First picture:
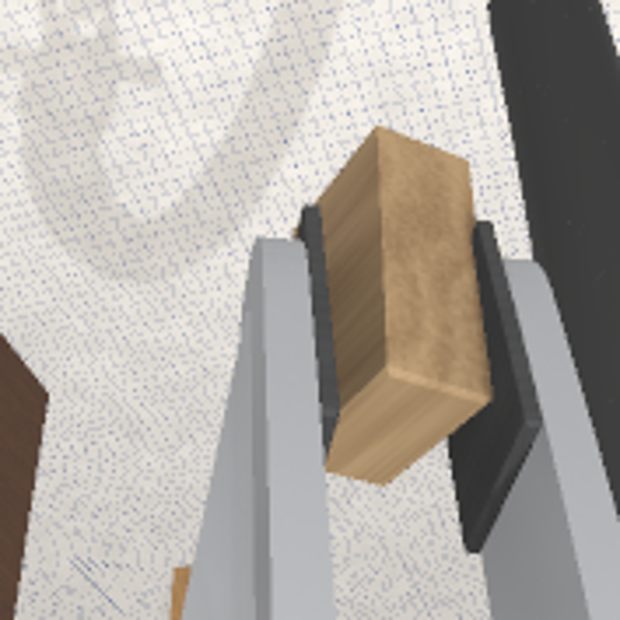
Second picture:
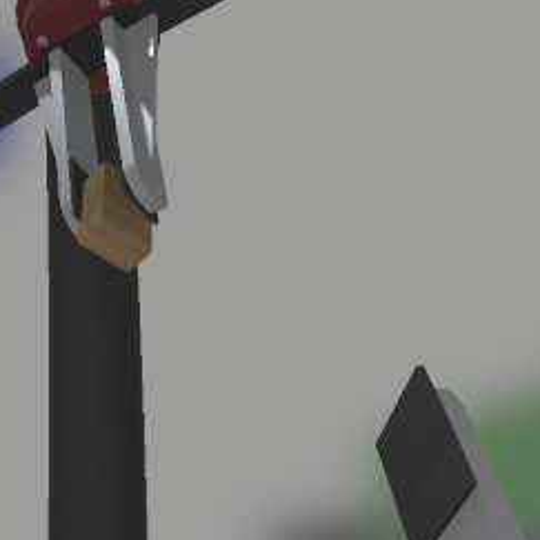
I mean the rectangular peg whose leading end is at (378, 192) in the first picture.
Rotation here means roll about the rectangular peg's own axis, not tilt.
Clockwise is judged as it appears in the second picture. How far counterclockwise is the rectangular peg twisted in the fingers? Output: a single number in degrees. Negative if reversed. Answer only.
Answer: 18

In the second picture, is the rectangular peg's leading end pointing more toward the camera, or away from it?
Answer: toward

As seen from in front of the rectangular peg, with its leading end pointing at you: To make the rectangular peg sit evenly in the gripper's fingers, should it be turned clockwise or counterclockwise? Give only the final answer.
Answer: clockwise

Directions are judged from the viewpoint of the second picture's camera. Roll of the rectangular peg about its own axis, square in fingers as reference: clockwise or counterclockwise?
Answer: counterclockwise
